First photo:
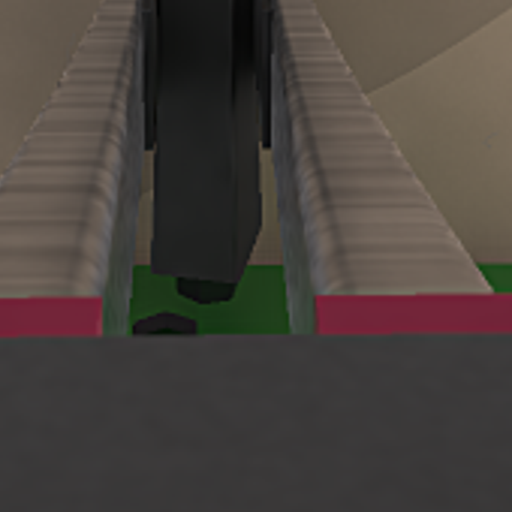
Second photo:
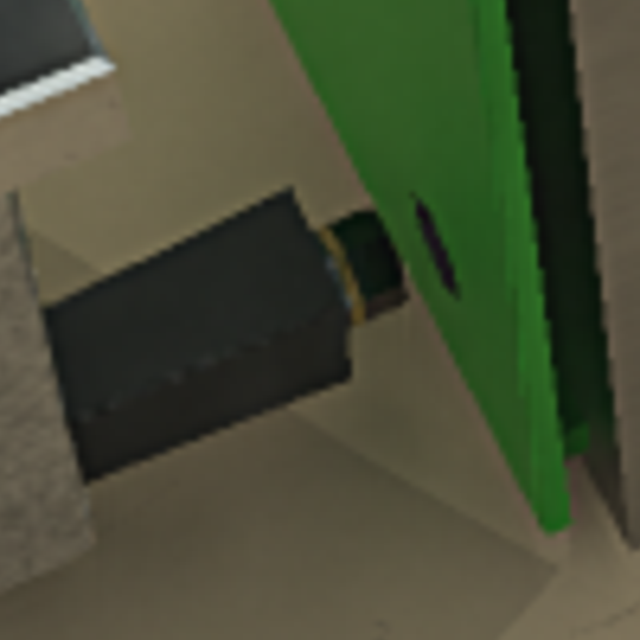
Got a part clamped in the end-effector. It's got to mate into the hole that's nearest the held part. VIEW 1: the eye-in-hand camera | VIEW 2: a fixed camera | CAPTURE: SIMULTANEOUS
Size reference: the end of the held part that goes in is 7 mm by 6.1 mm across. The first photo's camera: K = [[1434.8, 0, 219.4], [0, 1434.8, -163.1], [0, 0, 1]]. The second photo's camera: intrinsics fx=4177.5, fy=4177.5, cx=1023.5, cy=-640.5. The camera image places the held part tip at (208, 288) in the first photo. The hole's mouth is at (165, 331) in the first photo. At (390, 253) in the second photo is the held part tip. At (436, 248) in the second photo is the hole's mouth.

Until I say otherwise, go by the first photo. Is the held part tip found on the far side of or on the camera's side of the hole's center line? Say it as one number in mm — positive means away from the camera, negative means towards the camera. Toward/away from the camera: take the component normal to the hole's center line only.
5.0
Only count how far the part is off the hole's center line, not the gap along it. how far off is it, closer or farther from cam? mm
farther, 5.0 mm
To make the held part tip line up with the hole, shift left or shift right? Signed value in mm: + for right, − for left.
-4.6
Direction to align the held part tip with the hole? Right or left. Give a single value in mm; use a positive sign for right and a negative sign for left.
-4.6
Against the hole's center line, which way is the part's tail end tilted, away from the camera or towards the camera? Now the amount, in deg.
1° away
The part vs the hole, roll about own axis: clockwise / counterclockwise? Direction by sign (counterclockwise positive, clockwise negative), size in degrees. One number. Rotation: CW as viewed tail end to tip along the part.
-13
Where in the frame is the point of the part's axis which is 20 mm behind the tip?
(207, 115)
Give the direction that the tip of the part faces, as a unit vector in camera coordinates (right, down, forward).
[0.00, 0.97, 0.22]
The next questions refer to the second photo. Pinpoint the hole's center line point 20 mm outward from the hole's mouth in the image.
(146, 373)
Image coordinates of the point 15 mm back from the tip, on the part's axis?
(178, 346)
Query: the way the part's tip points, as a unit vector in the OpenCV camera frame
[0.88, -0.34, 0.34]
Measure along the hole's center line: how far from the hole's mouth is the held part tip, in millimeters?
1.9 mm
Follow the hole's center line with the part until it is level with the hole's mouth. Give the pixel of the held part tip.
(417, 242)
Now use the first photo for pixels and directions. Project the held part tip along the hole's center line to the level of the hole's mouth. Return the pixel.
(208, 304)
